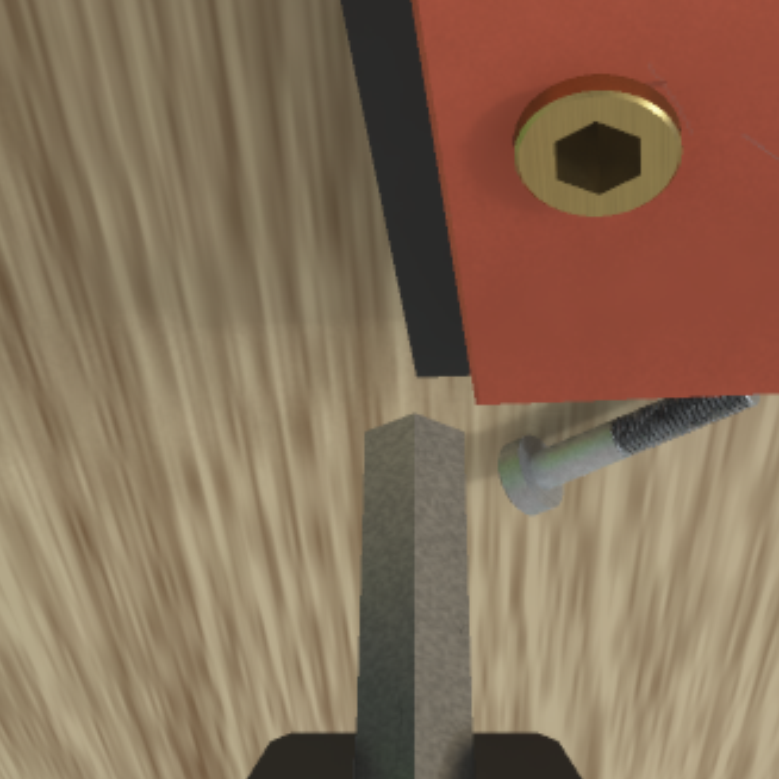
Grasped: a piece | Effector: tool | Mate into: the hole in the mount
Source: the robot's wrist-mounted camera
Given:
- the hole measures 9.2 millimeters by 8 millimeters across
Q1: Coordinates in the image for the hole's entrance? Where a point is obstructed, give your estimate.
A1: [597, 158]

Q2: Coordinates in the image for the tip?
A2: [414, 444]

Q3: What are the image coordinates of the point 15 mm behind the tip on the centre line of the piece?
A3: [414, 613]

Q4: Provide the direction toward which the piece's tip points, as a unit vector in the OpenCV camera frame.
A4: [0.00, -0.73, 0.68]

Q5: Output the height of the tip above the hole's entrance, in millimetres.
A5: 37.3

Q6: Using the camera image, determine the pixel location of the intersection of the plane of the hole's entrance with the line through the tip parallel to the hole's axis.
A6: [437, 119]

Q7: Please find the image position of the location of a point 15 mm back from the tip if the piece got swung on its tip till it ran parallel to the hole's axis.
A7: [402, 618]

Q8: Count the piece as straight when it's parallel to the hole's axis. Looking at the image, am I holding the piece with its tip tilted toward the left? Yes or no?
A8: Yes

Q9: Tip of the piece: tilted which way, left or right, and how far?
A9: 3° to the left

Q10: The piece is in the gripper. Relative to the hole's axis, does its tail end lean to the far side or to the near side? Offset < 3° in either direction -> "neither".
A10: neither

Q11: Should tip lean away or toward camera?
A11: toward

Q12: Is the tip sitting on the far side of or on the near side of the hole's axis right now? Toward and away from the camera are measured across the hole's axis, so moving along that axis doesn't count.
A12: Near side

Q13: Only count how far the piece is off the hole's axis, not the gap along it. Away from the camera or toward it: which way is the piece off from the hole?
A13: toward

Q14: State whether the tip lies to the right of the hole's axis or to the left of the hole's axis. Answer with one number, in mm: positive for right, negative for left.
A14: -14.8

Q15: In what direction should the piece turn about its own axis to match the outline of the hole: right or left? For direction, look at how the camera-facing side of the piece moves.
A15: Left
